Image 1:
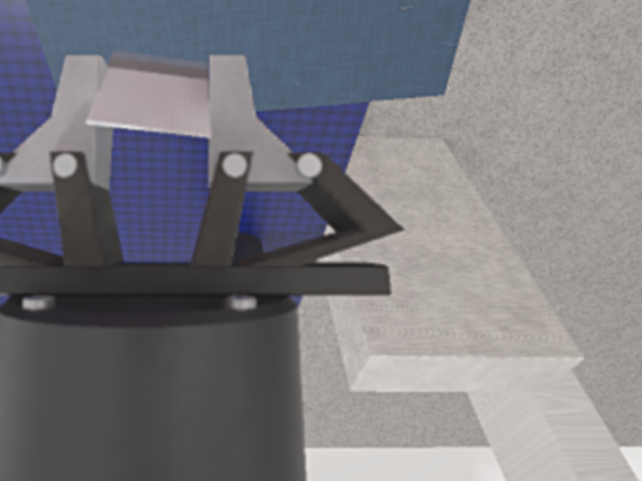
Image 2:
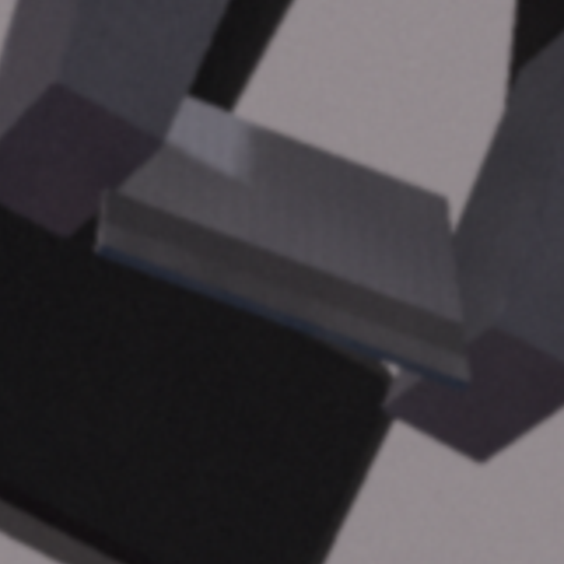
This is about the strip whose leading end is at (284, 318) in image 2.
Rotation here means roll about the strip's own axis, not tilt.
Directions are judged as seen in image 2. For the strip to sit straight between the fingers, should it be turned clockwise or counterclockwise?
clockwise
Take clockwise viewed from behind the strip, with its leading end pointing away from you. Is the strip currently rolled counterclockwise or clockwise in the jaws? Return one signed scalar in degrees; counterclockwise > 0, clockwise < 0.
-9
